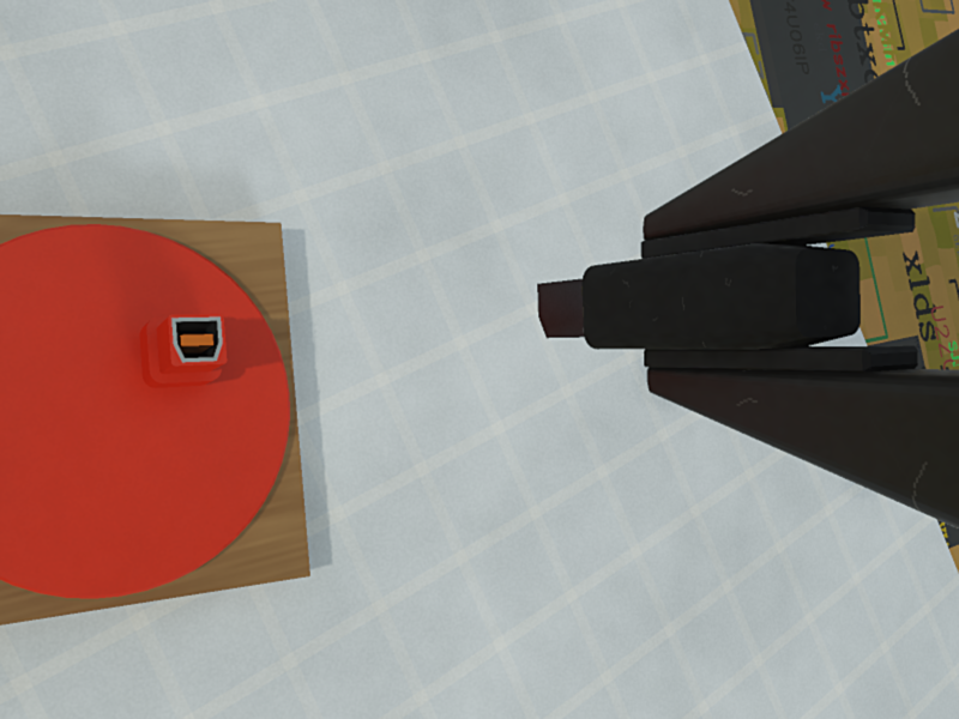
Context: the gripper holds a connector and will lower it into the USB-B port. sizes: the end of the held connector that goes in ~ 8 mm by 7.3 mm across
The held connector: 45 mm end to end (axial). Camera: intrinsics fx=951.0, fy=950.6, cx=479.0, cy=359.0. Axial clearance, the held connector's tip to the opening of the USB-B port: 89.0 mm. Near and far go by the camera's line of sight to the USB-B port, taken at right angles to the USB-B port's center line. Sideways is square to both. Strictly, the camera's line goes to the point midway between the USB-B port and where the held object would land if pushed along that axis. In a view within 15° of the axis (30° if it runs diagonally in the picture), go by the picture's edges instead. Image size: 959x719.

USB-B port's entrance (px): (197, 339)
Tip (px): (561, 310)
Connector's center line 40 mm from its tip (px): (791, 295)
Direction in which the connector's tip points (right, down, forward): [-0.49, -0.01, 0.87]
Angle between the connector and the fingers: 0°
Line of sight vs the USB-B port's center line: 15°
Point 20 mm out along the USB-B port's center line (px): (221, 322)
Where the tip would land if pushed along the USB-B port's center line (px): (335, 384)

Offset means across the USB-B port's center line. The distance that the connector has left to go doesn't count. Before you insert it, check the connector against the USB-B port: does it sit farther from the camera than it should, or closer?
Farther

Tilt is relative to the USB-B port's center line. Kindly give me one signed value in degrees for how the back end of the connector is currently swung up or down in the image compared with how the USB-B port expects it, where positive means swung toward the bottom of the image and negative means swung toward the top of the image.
+8°

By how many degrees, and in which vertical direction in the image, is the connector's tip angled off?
8° up
